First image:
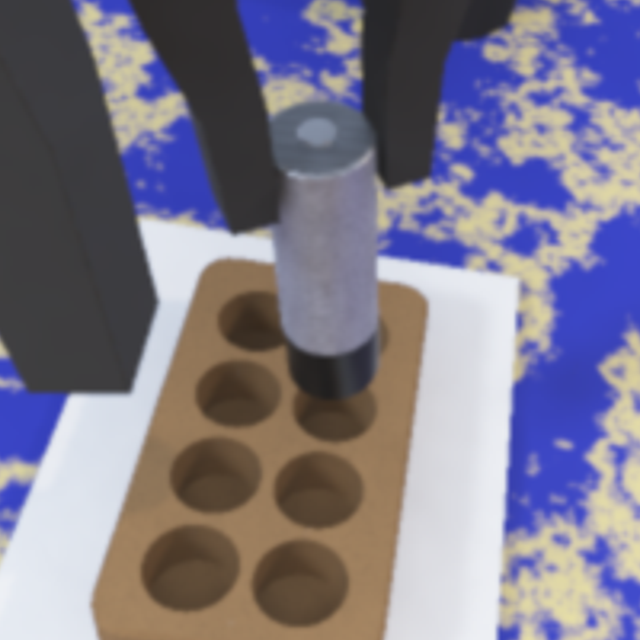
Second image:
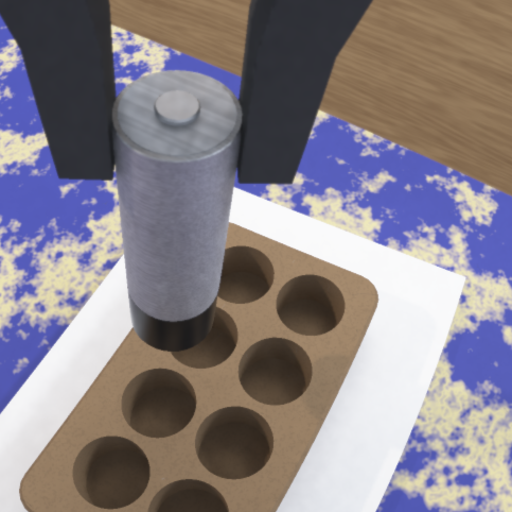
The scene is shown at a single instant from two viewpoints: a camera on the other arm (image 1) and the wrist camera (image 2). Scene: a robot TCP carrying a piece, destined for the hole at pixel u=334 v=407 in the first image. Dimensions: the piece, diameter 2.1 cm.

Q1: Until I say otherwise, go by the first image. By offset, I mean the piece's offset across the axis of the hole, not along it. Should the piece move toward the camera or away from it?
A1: away
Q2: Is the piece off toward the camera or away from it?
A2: toward
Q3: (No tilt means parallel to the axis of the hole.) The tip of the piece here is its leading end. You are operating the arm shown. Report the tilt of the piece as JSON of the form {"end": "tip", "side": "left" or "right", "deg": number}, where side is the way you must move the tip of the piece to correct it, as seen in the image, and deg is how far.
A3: {"end": "tip", "side": "left", "deg": 5}
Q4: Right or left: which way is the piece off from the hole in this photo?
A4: It's off to the left.
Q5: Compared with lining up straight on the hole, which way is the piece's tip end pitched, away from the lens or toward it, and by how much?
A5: Away from the lens, 3°
